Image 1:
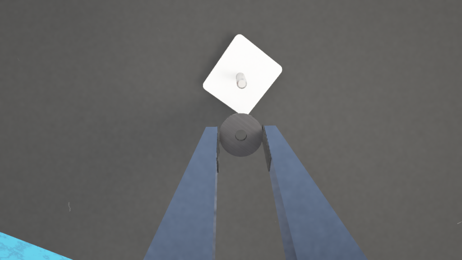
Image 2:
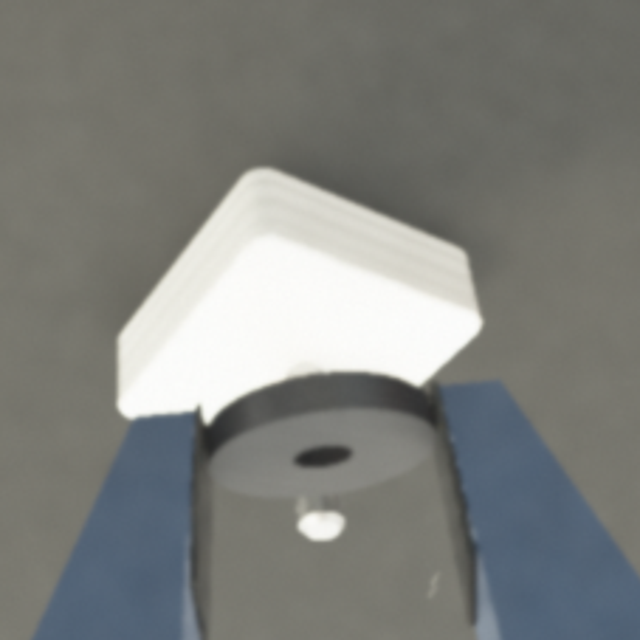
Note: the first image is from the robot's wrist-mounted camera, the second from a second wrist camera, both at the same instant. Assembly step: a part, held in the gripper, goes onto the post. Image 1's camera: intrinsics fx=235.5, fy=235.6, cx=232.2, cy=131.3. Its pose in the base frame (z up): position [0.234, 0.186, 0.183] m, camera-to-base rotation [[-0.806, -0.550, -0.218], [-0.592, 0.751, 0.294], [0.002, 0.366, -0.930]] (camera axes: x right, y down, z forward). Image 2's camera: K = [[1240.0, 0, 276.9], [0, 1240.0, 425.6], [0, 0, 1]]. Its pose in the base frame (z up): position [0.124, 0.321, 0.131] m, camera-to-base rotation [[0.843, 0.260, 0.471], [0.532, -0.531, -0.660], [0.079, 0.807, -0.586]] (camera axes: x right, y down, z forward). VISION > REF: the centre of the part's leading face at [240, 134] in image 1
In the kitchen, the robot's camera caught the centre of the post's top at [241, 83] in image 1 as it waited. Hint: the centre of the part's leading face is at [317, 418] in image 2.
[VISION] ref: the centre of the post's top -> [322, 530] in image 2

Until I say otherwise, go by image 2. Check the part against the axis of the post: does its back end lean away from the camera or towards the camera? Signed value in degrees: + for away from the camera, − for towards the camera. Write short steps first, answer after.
If it were straight, the part would be seen about 54° from end-on
It's seen about 67° from end-on
Its back end leans 67 - 54 = 13° away from the camera, so its leading end points towards the camera
Final answer: +13

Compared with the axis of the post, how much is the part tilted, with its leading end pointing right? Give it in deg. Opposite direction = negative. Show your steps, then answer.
Leading end at [317, 418]
10 mm back along its center line: [329, 498]
If it were straight, that would be at [326, 489]
The difference has a component of 2.4 px right
At about 8.8 px/mm, that's 2.4 / 8.8 = 0.3 mm
Its back end leans asin(0.3 / 10) = 2° that way, so its leading end points left
Final answer: -2

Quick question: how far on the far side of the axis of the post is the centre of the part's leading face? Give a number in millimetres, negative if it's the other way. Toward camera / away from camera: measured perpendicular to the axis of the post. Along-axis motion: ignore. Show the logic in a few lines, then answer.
Leading end at [317, 418], post at [322, 530]
Gap along the axis ≈ 3.1 mm
Pushed straight on, it lands at [314, 397]
Its miss has a component of 132.3 px towards the camera
Scale that way ≈ 4.29 px/mm
Offset = 132.3 / 4.29 = 30.8 mm
Final answer: -30.8
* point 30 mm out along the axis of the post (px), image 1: [244, 95]
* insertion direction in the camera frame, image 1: [0.00, -0.37, 0.93]
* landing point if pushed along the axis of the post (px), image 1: [240, 132]

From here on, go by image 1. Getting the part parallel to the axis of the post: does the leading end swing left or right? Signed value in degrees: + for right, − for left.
0
